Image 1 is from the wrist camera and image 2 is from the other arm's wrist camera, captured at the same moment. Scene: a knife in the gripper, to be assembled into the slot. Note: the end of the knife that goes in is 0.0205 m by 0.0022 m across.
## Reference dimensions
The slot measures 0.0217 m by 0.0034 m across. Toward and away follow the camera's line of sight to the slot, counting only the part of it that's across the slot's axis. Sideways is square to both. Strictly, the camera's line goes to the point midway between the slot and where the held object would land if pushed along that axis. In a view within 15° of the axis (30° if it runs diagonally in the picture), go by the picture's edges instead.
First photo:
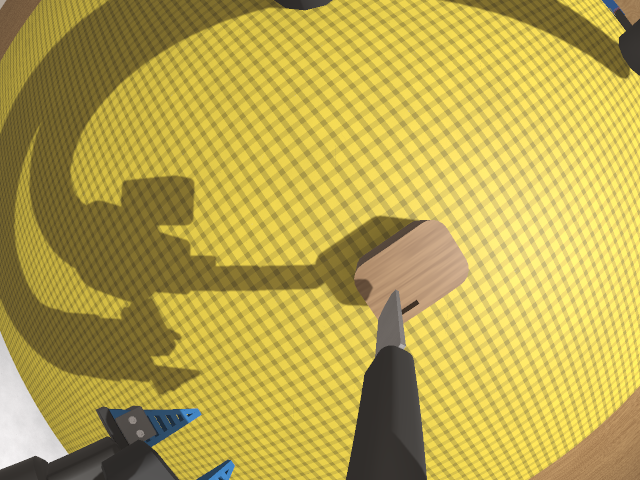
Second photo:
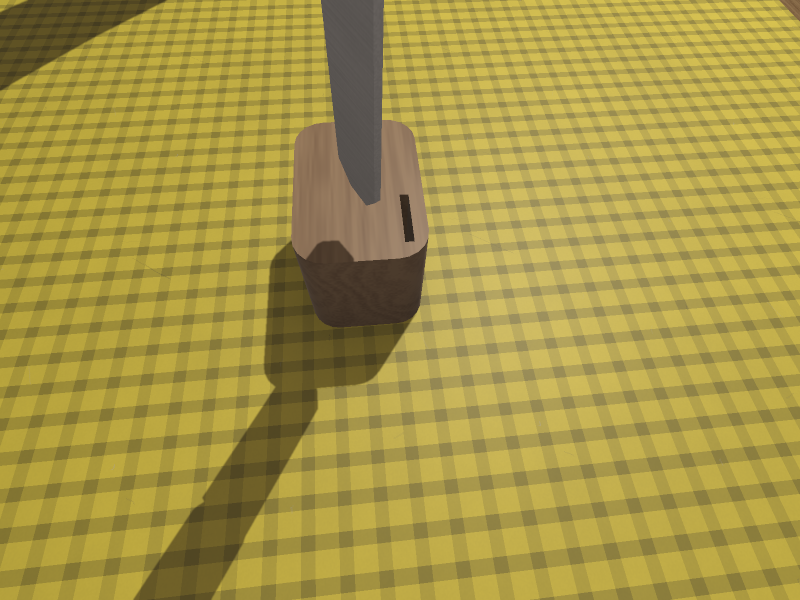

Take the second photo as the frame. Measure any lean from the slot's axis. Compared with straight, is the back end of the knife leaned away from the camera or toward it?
Toward the camera
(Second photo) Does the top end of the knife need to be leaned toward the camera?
No
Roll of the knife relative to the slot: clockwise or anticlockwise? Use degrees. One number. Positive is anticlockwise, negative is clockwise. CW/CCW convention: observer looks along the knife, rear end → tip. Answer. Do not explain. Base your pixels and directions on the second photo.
+29
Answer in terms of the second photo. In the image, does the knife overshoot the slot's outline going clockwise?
No.
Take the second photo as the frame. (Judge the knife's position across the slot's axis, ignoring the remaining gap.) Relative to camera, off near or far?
Near
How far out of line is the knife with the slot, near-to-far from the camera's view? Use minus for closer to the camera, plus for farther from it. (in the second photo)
-4.6 mm
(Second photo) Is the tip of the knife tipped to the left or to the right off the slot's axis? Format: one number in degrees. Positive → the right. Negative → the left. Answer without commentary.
-2
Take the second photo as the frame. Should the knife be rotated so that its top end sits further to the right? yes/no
no
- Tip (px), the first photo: (388, 301)
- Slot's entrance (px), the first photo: (404, 310)
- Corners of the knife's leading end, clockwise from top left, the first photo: (391, 294), (392, 294), (385, 308), (383, 307)
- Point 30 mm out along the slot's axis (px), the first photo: (410, 326)
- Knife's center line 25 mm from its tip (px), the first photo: (388, 316)
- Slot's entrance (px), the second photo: (406, 217)
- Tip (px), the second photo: (359, 194)
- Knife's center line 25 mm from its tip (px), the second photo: (356, 135)
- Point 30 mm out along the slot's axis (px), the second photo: (410, 152)
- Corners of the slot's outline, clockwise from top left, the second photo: (399, 194), (408, 194), (414, 241), (405, 242)
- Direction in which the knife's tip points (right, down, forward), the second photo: [-0.05, 0.40, 0.91]
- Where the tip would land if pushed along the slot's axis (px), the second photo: (362, 228)
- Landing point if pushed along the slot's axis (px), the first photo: (386, 294)
